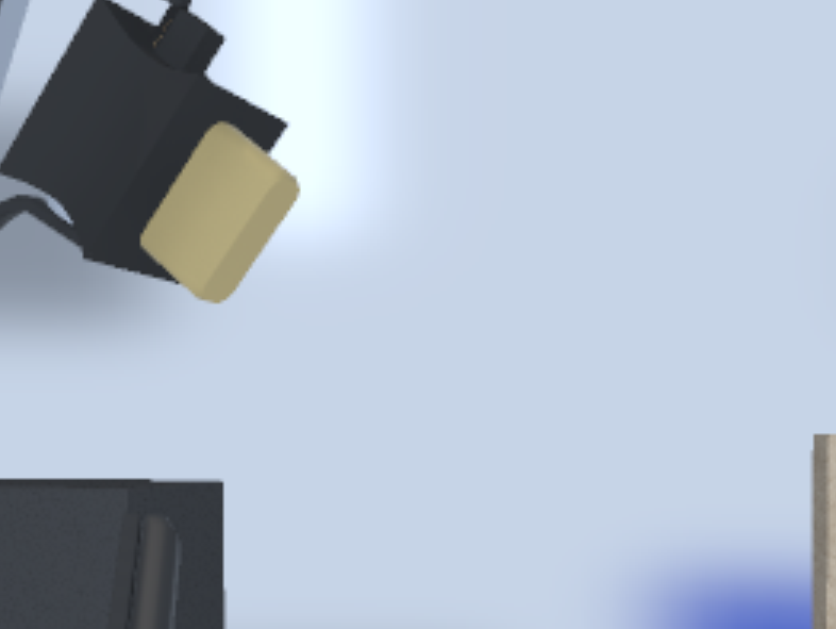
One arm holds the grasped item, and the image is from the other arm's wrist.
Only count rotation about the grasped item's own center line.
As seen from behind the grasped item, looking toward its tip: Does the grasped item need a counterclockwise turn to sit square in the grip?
no
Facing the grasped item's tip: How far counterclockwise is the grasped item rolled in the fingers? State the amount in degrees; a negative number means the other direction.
-11
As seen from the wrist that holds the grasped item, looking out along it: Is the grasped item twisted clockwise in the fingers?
no
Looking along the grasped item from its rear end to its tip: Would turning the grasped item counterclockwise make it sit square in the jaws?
no
